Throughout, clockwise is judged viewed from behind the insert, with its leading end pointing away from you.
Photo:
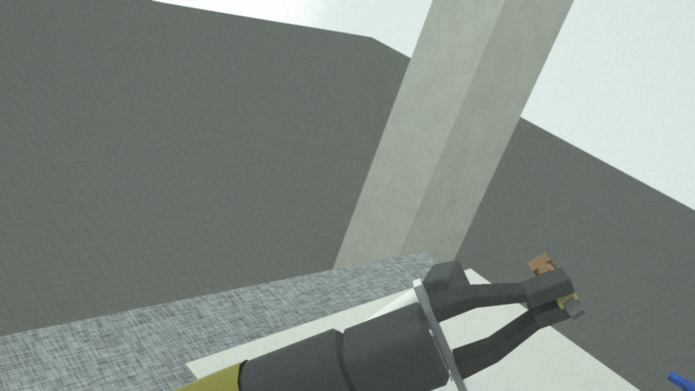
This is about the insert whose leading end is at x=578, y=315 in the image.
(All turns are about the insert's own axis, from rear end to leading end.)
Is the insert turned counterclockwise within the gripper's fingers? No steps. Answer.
No
